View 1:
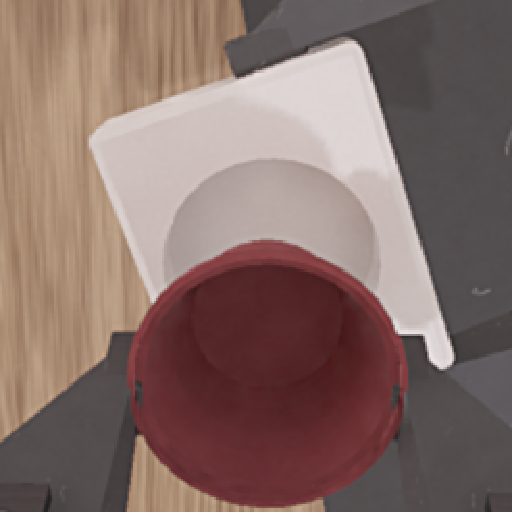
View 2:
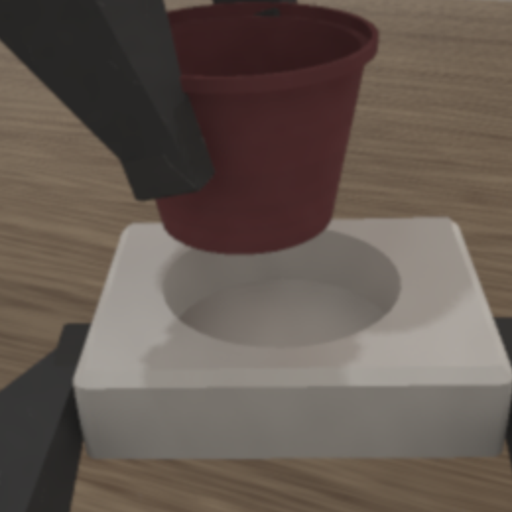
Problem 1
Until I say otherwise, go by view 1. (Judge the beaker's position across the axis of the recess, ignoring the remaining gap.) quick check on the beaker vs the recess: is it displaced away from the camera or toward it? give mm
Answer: away from the camera, 6.1 mm
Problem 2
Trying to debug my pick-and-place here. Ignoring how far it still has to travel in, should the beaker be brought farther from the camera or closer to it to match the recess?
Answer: Closer
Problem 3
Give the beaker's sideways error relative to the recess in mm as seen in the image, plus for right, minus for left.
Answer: -0.7 mm
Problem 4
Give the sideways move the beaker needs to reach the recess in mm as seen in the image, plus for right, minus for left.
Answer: +0.7 mm
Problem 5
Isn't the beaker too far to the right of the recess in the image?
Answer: No
